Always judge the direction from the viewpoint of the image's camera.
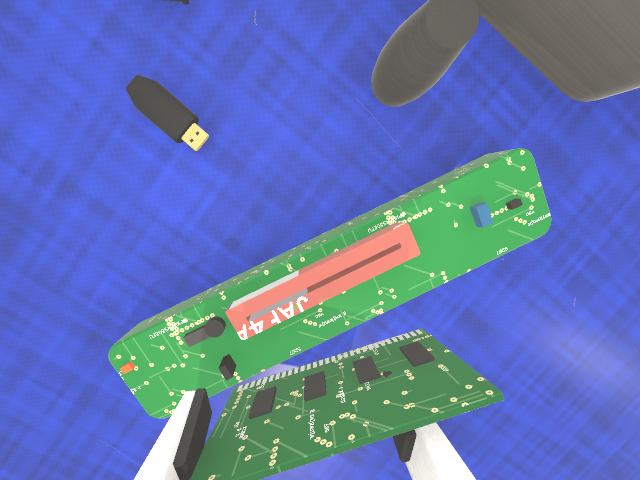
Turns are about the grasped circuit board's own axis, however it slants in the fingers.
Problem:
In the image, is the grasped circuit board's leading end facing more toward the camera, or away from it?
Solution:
Away
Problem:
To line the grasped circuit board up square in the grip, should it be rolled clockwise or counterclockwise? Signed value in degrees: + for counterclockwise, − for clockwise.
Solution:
-14
